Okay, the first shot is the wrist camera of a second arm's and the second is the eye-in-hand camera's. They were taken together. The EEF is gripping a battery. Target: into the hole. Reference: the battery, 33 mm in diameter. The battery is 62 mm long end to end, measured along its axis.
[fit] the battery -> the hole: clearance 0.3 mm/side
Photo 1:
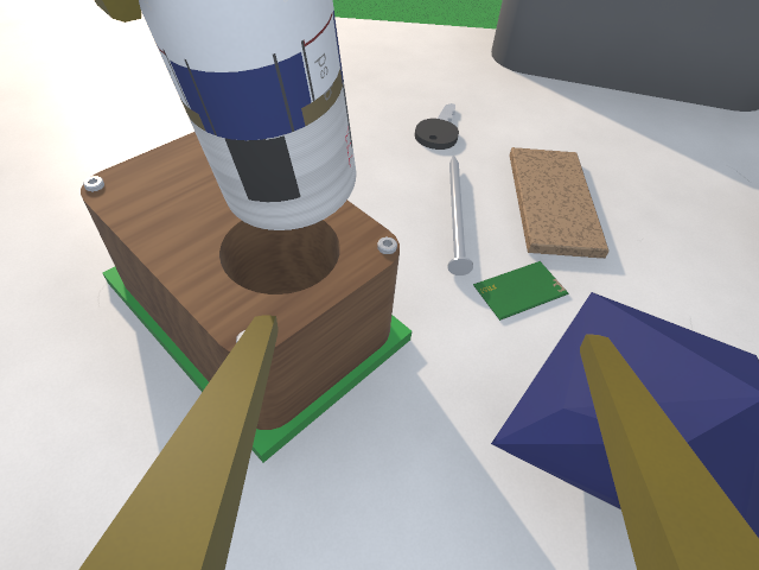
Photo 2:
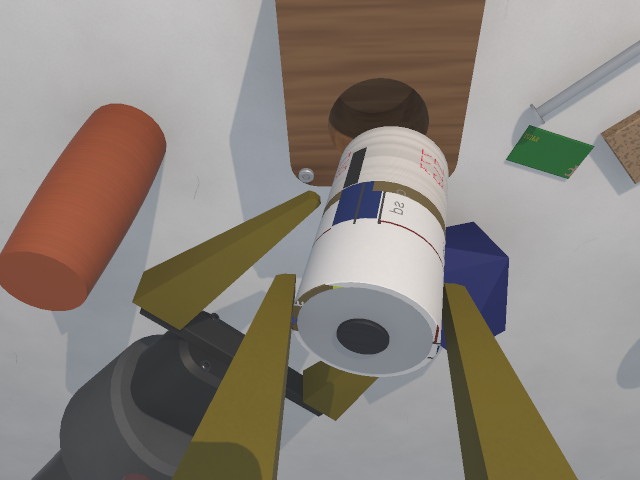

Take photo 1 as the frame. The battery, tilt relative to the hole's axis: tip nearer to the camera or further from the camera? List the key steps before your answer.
If it were straight, the battery would be seen about 52° from end-on
It's seen about 47° from end-on
Its back end leans 52 - 47 = 5° nearer to the camera, so its tip points further from the camera
Final answer: further

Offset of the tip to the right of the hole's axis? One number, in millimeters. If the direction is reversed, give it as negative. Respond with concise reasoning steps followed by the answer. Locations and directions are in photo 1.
Tip at [290, 180], hole at [280, 248]
Gap along the axis ≈ 23.9 mm
Pushed straight in, it lands at [296, 247]
Its miss has a component of 16.0 px to the right
Scale that way ≈ 3.58 px/mm
Offset = 16.0 / 3.58 = 4.5 mm
Final answer: 4.5

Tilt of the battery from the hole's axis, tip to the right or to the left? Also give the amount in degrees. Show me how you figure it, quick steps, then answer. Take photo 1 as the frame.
Tip at [290, 180]
30 mm back along its center line: [259, 72]
If it were straight, that would be at [280, 63]
The difference has a component of 21.0 px to the left
At about 4.99 px/mm, that's 21.0 / 4.99 = 4.2 mm
Its back end leans asin(4.2 / 30) = 8° that way, so its tip points to the right
Final answer: right, 8°
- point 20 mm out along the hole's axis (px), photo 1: [273, 193]
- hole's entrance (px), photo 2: [378, 125]
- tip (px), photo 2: [392, 173]
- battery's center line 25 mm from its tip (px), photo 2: [382, 227]
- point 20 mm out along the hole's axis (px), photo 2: [380, 159]
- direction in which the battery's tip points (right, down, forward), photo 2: [0.21, -0.67, 0.72]
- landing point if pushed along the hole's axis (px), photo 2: [388, 132]

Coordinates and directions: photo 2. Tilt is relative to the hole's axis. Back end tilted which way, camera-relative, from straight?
Toward the camera.

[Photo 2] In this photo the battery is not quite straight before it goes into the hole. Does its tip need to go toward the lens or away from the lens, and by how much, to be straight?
Toward the lens, 2°
